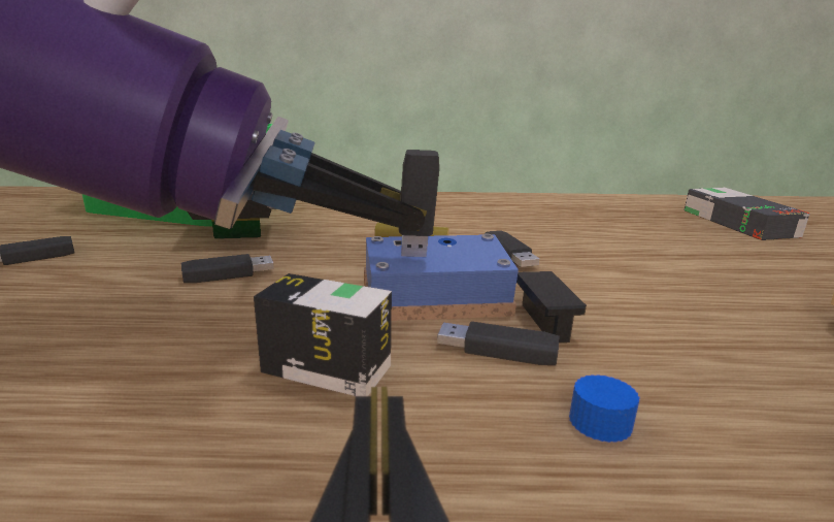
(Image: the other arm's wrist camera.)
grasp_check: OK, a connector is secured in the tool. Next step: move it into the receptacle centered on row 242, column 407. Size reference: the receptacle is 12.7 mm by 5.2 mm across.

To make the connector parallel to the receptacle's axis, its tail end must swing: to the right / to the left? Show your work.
Tip at (413, 254)
30 mm back along its center line: (418, 195)
If it were straight, that would be at (416, 194)
The difference has a component of 2.3 px to the right
At about 2.23 px/mm, that's 2.3 / 2.23 = 1.0 mm
Its tail end leans asin(1.0 / 30) = 2° that way, so its tip points to the left
=> left
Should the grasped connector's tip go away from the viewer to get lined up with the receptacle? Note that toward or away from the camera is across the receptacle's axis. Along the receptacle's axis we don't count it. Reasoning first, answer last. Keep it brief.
Tip at (413, 254), receptacle at (407, 242)
Gap along the axis ≈ 3.2 mm
Pushed straight in, it lands at (413, 260)
Its miss has a component of 17.8 px toward the viewer
Scale that way ≈ 0.87 px/mm
Offset = 17.8 / 0.87 = 20.5 mm
=> yes
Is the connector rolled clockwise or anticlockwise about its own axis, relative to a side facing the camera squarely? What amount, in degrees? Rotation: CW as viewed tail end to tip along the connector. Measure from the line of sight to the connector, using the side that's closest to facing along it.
6° anticlockwise
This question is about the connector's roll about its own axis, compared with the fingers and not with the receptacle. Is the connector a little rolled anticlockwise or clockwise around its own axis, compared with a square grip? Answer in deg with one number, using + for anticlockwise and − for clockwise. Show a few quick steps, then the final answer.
Across its tip, its midline runs from (400, 254) to (426, 255)
Square in the fingers, that would run from (400, 254) to (426, 255)
So it's rolled about 0°
=> 0
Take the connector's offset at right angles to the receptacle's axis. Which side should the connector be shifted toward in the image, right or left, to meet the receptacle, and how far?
Left, 3.2 mm
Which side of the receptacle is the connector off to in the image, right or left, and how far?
Right, 3.2 mm
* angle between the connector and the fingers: 72°
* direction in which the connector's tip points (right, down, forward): [-0.05, 0.87, 0.49]
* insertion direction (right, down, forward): [-0.02, 0.88, 0.48]
